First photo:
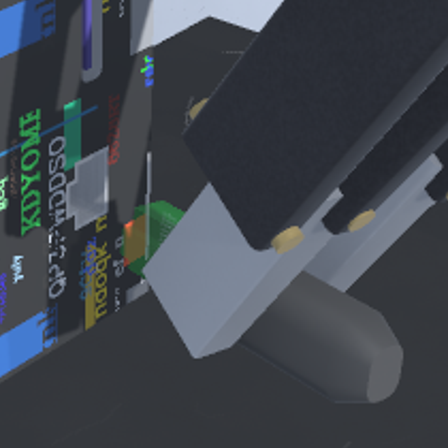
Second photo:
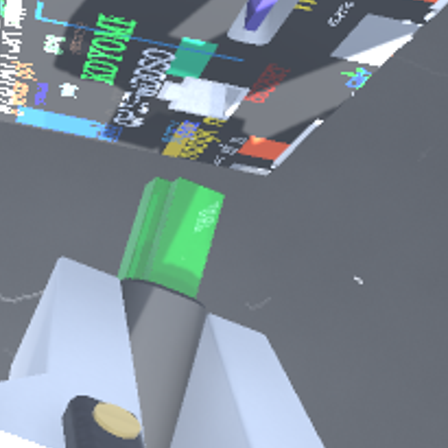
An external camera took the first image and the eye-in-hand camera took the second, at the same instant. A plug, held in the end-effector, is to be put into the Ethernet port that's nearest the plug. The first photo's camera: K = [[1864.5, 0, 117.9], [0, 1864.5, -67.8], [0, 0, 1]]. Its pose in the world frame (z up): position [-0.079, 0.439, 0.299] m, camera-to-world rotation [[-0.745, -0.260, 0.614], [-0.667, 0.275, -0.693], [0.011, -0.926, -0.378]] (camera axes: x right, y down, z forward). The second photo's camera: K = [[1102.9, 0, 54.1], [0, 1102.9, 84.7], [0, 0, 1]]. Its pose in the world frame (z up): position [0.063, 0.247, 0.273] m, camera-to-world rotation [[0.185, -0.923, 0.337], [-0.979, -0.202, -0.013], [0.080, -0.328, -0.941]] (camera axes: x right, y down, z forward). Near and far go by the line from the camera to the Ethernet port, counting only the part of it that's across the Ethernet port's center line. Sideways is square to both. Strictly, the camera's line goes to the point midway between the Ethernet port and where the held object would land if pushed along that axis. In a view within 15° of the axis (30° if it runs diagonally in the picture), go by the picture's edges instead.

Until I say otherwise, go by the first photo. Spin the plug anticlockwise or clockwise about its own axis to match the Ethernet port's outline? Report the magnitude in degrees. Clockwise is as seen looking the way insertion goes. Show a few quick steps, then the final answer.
Across its tip, its midline runs from (141, 263) to (147, 203)
Matched to the Ethernet port, that would run from (144, 262) to (144, 204)
So it's rolled about 8° clockwise
Answer: anticlockwise, 8°
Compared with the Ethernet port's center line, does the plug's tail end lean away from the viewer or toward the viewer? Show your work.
If it were straight, the plug would be seen about 56° from end-on
It's seen about 49° from end-on
Its tail end leans 56 - 49 = 7° toward the viewer, so its tip points away from the viewer
Answer: toward
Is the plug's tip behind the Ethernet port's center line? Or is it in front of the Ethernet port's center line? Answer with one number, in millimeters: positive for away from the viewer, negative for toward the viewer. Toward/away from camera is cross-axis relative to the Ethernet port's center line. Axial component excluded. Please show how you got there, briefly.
The first photo: tip at (144, 233), Ethernet port at (91, 188)
The second photo: tip at (188, 193), Ethernet port at (207, 99)
Let g be the gap along the axis, d the offset away from the first photo's camera, and s the offset downward in the first photo
s ≈ 3.2 mm
In the first photo it looks 11.8 mm out along the axis: 0.81 g + 0.58 d = 11.8
In the second photo it looks -0.7 mm across the axis (right is positive): 0.67 d - 0.74 s = -0.7
Solving: g = 12.8 mm, d = 2.5 mm
Answer: 2.5
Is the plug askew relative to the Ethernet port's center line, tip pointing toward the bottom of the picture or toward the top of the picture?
up
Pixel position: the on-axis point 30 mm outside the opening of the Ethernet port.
(222, 249)
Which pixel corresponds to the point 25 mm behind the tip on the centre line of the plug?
(243, 291)
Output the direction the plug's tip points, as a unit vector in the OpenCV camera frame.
[-0.65, -0.27, 0.71]
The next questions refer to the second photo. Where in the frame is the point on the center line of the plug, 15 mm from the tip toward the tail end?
(157, 296)
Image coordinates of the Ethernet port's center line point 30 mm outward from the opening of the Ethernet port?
(175, 314)
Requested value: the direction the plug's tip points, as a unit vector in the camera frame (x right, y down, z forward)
[0.32, -0.88, 0.36]
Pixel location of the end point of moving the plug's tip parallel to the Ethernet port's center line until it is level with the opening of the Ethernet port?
(201, 108)
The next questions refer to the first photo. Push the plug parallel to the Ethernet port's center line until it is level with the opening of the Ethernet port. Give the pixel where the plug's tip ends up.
(91, 208)
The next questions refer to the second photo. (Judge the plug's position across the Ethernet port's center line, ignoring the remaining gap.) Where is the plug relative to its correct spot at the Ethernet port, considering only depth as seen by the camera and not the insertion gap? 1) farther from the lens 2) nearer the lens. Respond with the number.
1
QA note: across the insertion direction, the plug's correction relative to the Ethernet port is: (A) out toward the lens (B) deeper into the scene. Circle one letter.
A
